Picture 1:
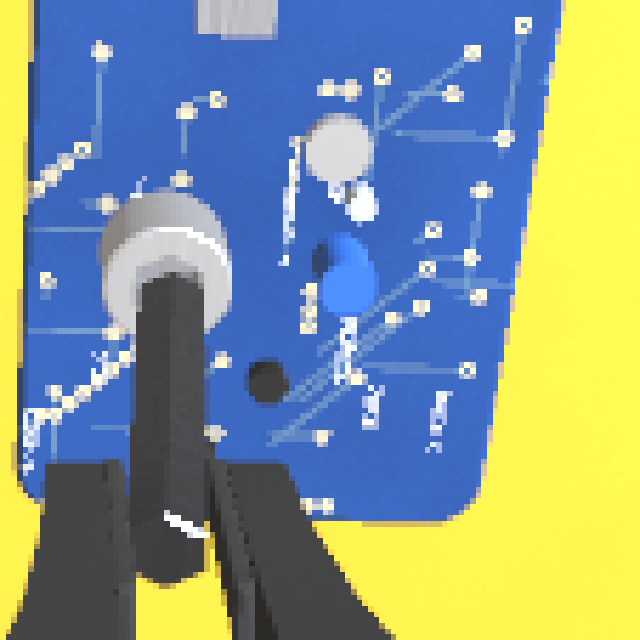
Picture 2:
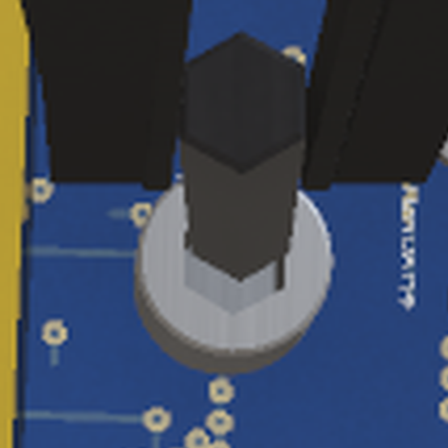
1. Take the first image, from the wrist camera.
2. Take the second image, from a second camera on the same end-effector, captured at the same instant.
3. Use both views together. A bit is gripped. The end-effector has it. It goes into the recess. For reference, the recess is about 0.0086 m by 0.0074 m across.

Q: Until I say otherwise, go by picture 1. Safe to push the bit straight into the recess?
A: Not yet. Swing the bit's rear end 4° to the right and 2° toward the viewer, pivoting on its tip. Roll it 2° clockwise, as seen from its rear end. Move the bit 1 mm away from the viewer. Then guide it straight in.
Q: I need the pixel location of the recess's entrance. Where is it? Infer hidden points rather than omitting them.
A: (167, 288)
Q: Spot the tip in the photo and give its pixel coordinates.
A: (171, 301)
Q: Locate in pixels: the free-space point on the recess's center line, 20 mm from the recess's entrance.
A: (177, 371)
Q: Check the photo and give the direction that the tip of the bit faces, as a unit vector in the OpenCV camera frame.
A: [0.07, -0.51, 0.86]
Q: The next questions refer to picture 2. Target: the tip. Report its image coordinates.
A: (239, 227)
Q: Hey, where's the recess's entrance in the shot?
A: (234, 258)
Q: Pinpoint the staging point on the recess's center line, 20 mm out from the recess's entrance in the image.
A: (252, 205)
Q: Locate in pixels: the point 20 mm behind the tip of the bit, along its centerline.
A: (240, 181)
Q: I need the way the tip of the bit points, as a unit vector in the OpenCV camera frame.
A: [0.07, 0.10, 0.99]
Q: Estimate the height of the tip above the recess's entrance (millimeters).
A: 6
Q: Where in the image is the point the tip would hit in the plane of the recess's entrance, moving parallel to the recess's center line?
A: (234, 242)
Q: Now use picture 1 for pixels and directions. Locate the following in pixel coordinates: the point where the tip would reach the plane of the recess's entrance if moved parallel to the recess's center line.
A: (168, 278)
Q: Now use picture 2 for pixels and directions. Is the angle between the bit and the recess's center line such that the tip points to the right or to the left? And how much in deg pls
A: 3° right
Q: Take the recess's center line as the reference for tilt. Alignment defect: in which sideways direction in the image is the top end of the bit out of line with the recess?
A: Left
